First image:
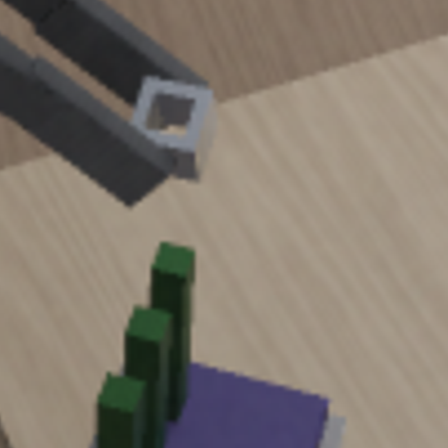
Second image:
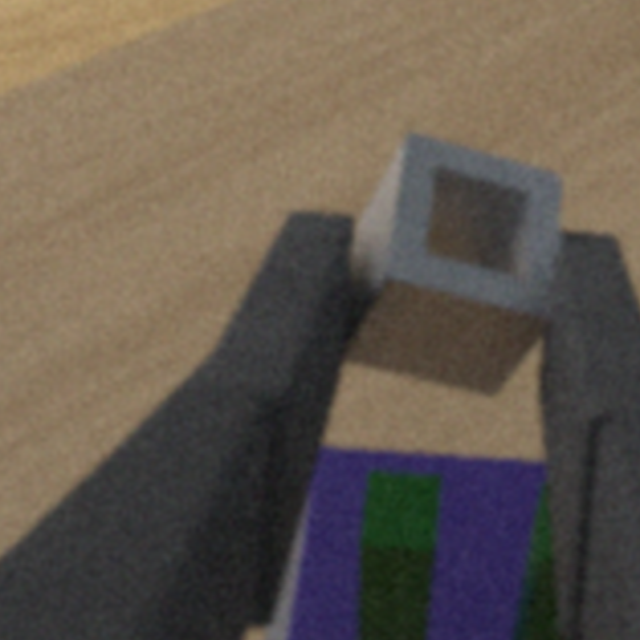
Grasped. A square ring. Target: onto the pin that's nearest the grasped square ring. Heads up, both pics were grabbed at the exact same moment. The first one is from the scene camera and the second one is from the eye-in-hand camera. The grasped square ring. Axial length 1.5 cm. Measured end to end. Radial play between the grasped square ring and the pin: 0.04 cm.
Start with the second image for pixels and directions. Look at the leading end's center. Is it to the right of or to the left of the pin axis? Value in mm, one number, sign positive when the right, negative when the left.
+1

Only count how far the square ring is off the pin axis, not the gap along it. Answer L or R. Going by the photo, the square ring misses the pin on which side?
R

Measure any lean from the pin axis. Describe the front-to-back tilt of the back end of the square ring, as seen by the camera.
Leaning toward the camera

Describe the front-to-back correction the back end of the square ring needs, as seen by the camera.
Leaning away from the camera

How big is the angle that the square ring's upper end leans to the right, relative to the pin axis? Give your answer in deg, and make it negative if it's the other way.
+17

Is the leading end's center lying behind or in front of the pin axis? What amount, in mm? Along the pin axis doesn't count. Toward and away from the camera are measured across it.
0 mm
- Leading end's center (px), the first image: (176, 146)
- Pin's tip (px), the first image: (173, 258)
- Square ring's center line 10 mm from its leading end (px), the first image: (172, 125)
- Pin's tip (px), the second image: (401, 508)
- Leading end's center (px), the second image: (425, 305)
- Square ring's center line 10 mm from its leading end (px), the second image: (460, 252)
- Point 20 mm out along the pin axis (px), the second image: (407, 416)
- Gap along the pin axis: 40 mm
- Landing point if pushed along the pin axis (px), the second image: (411, 510)
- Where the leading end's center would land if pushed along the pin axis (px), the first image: (171, 261)
